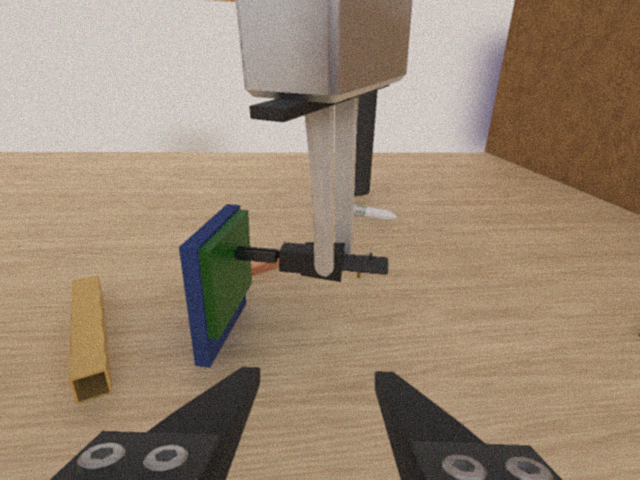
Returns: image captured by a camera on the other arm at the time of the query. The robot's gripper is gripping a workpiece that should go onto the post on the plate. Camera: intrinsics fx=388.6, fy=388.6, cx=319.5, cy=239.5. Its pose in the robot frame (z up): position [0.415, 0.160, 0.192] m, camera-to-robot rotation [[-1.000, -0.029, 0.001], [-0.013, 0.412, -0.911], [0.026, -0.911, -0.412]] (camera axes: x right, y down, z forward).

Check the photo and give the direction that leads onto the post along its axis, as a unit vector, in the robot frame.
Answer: [0.99, -0.13, 0.00]
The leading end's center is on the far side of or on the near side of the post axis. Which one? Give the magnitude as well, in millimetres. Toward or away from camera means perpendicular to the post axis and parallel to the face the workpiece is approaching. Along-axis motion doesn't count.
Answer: Unclear from this view: somewhere between 8 mm to the near side and 6 mm to the far side. I'd look again from closer, or from another side.
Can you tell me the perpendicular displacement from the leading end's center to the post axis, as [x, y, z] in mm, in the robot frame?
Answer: [0.0, 0.0, 0.0]
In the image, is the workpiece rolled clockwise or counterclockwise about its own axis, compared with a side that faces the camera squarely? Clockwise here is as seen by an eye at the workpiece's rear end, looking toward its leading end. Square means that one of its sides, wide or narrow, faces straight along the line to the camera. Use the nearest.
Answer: counterclockwise
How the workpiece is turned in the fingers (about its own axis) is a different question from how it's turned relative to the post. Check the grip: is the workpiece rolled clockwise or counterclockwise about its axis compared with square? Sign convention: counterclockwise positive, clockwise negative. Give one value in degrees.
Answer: -5
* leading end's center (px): (281, 256)
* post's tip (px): (278, 256)
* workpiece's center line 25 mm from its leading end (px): (316, 259)
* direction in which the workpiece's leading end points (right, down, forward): [-0.99, -0.08, 0.11]
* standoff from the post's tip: 2 mm
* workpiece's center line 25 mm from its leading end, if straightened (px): (316, 259)
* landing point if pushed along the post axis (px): (278, 256)
